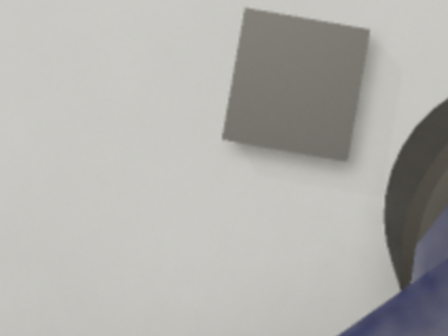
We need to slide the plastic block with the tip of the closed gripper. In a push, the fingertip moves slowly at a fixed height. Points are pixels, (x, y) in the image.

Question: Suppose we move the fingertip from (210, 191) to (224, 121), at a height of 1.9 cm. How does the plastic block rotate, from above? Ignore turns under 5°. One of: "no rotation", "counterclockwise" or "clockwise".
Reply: clockwise
